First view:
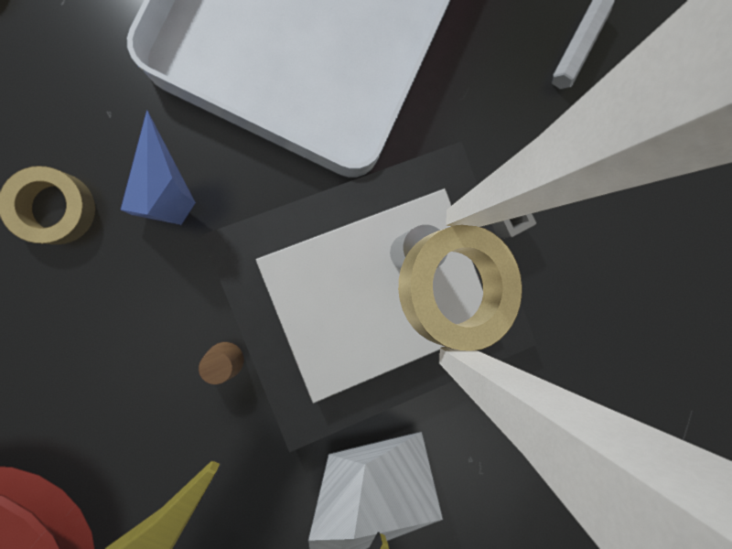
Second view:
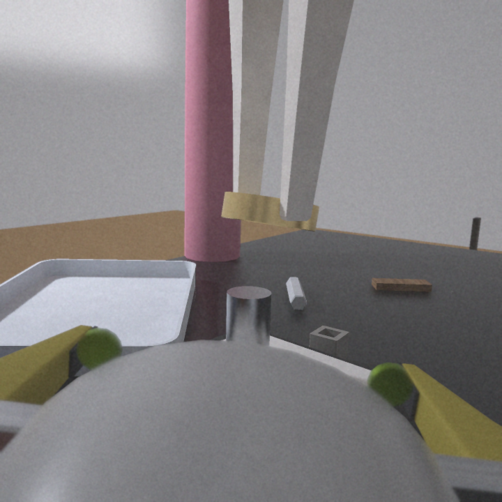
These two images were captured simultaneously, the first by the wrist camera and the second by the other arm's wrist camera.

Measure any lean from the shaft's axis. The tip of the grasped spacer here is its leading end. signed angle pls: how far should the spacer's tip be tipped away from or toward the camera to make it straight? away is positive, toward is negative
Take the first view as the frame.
+10.5°
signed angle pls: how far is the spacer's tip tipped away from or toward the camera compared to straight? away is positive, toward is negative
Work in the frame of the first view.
-10.5°
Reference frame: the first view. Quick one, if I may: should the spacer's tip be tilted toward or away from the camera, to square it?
Away
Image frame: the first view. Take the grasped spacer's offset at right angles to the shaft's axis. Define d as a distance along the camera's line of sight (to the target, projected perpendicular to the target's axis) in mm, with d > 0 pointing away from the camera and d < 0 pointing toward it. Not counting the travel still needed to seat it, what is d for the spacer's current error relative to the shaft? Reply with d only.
-2.2
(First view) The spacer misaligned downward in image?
Yes
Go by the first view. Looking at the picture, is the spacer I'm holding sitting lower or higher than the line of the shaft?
lower
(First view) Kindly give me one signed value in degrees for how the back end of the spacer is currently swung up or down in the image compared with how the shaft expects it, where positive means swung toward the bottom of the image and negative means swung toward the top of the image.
-2.8°
